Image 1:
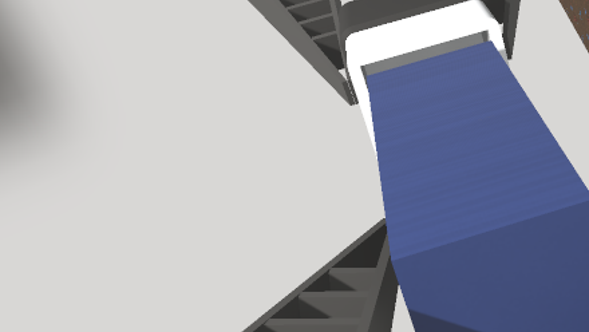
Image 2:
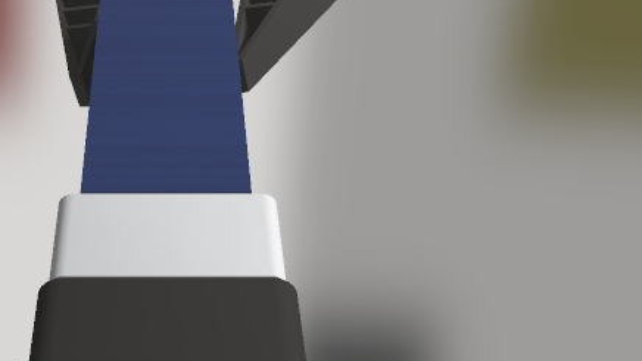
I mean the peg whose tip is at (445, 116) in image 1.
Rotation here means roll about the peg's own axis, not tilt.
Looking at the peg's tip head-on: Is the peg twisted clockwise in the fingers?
Yes

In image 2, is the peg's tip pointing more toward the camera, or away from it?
Toward

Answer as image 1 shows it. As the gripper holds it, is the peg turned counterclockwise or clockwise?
Counterclockwise

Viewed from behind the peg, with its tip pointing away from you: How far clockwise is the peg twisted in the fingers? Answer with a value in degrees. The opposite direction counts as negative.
-13

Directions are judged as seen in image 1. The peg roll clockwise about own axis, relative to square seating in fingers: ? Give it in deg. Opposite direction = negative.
-13
